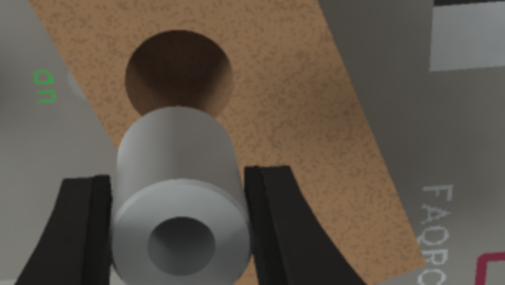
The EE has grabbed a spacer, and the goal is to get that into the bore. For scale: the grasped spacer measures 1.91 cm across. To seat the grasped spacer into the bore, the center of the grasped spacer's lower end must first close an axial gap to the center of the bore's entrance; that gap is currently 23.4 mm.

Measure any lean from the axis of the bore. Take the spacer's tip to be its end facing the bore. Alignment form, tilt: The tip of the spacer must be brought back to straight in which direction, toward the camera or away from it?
The tip must be brought back 4° toward the camera.

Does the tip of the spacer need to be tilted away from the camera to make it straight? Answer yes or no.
no

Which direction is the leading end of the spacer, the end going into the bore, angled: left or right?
left

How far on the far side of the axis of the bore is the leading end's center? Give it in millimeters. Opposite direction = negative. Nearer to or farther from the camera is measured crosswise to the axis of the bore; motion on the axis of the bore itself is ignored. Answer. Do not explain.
4

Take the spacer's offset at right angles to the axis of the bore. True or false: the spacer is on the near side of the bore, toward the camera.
False

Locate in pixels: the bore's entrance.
(179, 81)

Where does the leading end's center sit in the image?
(176, 161)

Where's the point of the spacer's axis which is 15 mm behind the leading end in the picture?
(179, 204)

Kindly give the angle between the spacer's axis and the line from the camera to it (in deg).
25

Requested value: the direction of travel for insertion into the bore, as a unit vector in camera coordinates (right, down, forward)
[-0.03, -0.46, 0.89]

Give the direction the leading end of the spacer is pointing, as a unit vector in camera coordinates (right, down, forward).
[-0.08, -0.40, 0.91]

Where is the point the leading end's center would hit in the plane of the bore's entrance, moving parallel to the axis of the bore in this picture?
(179, 103)
